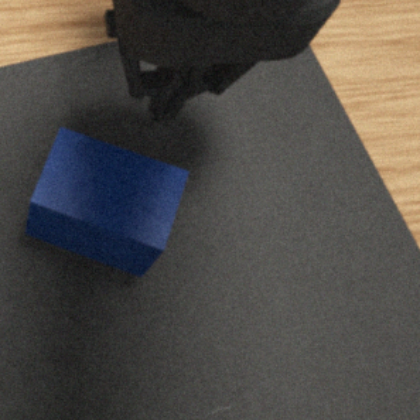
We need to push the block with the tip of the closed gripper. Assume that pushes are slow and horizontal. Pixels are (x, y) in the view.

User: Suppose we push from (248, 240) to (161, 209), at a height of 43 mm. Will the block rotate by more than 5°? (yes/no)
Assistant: no
